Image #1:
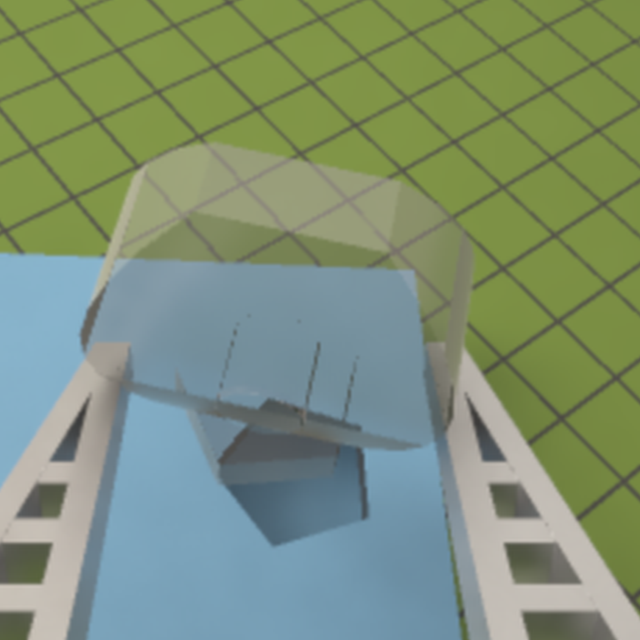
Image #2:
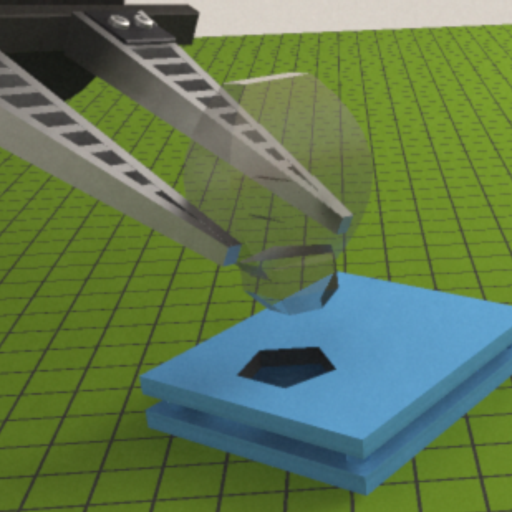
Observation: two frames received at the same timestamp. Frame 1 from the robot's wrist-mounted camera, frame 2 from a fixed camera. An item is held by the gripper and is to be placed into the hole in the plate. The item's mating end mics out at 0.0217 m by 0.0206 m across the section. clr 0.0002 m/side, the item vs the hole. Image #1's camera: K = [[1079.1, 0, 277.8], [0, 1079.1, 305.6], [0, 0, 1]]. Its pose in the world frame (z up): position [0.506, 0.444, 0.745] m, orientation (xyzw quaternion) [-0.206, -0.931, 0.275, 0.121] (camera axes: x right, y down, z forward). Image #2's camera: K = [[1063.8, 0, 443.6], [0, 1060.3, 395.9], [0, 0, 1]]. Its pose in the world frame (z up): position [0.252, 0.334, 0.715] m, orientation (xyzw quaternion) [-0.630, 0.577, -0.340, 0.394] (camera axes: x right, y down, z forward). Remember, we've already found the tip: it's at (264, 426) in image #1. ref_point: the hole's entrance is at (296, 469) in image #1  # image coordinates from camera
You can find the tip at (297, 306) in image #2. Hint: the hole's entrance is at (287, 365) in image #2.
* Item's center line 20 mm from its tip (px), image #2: (286, 218)
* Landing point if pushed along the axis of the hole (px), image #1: (255, 469)
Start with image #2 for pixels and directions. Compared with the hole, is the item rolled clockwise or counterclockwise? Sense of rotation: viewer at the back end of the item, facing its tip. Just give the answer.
Clockwise
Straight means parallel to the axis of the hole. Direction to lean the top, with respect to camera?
Toward the camera.
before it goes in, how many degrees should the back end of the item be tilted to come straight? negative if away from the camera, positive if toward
+5°
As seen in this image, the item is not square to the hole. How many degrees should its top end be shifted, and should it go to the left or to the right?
2 degrees, to the right
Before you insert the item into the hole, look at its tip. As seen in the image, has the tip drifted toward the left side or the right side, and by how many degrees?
The right side, 2 degrees
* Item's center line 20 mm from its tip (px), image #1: (275, 352)
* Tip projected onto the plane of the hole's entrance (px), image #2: (302, 356)
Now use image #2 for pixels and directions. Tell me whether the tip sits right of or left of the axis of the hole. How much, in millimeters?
3.6 mm right
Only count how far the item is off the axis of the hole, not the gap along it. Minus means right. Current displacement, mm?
-3.6 mm
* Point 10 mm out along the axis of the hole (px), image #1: (306, 435)
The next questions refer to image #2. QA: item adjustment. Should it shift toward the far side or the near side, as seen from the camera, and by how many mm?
Near side, 4.3 mm
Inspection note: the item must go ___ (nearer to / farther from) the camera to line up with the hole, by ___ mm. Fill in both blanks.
Nearer to, 4.3 mm
